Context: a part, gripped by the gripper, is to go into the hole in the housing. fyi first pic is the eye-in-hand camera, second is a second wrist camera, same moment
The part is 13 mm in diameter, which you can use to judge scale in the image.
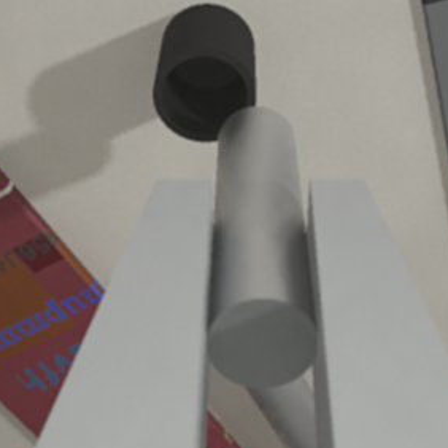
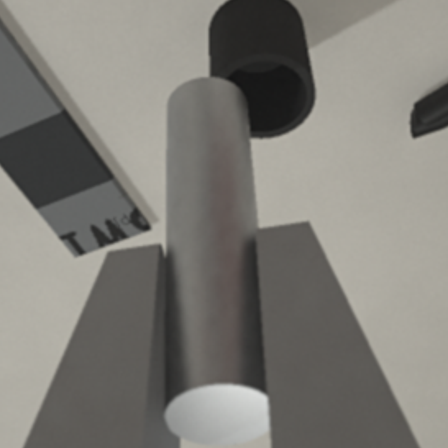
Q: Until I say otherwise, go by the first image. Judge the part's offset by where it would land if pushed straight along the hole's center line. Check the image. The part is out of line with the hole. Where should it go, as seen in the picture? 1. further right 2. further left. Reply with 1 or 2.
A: 2

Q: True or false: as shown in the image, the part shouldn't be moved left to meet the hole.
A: False

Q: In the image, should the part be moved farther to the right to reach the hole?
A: No

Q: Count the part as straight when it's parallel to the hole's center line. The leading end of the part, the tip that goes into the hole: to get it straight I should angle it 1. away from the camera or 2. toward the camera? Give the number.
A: 2

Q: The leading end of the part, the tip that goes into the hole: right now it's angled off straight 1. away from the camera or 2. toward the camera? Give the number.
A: 1

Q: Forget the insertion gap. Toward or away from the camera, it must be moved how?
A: Toward the camera

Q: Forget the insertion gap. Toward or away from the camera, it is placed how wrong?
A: Too far away from the camera

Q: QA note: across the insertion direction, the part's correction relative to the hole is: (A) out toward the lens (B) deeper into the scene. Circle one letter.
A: A
